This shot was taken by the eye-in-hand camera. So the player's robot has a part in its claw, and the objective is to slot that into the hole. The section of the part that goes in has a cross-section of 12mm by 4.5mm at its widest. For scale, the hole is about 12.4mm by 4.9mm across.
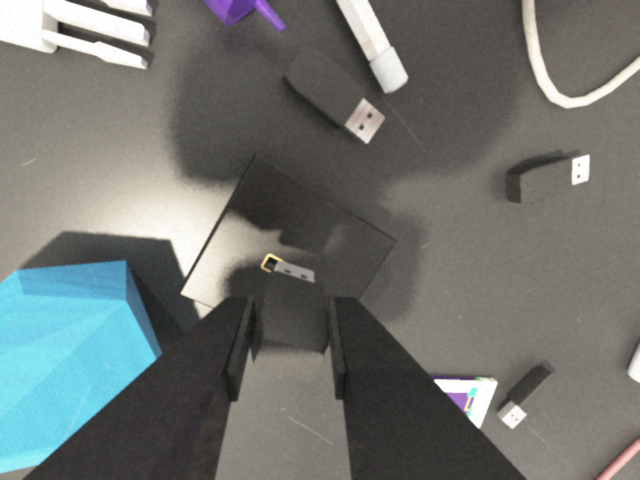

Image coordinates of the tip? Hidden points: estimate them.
[293, 271]
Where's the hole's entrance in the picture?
[280, 268]
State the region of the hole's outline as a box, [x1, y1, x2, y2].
[262, 255, 298, 281]
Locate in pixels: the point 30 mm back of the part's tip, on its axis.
[290, 332]
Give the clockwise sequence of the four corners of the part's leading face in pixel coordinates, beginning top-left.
[278, 259], [314, 271], [309, 282], [273, 271]
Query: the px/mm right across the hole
2.8
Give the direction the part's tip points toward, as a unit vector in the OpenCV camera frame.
[-0.05, -0.39, 0.92]
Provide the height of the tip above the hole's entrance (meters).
0.0143 m
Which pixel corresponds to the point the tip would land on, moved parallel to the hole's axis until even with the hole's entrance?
[288, 257]
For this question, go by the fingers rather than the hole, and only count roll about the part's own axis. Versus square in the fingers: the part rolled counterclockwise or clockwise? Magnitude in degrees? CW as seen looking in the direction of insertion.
clockwise, 20°
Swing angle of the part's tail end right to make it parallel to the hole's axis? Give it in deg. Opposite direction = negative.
11
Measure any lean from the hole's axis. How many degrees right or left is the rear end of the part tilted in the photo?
11° left.
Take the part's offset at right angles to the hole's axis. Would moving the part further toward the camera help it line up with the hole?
No
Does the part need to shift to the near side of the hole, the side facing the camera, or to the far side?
far
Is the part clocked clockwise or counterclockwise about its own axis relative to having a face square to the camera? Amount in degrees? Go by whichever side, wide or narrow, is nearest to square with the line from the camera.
clockwise, 17°
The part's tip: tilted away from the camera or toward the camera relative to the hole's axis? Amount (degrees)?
toward, 4°
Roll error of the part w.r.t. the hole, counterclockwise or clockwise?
counterclockwise
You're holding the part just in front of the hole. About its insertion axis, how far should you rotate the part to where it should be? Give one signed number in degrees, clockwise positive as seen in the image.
+11°
